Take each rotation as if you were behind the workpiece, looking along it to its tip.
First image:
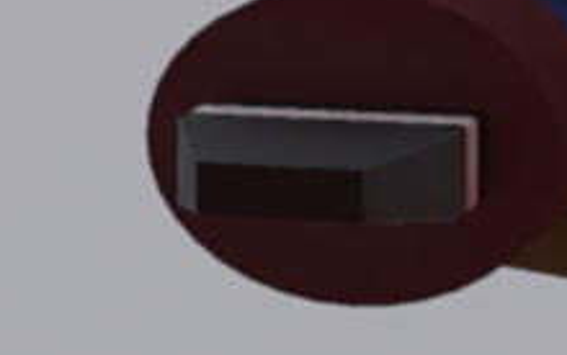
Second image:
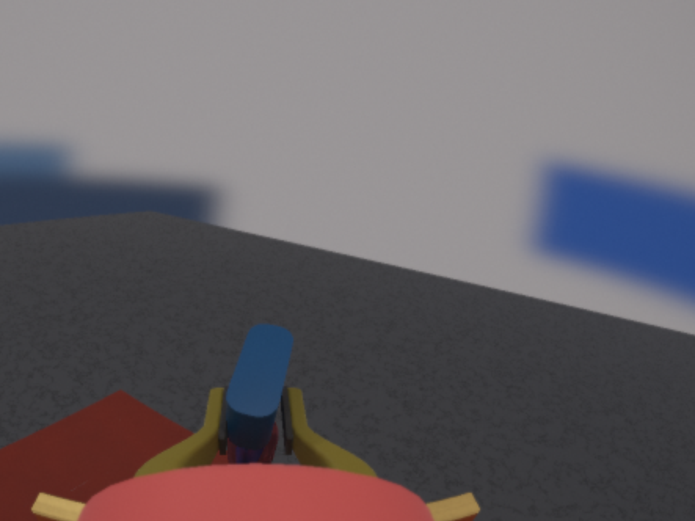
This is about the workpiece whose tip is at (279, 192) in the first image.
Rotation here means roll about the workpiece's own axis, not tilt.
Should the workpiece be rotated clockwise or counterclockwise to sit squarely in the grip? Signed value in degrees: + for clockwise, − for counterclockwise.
-13
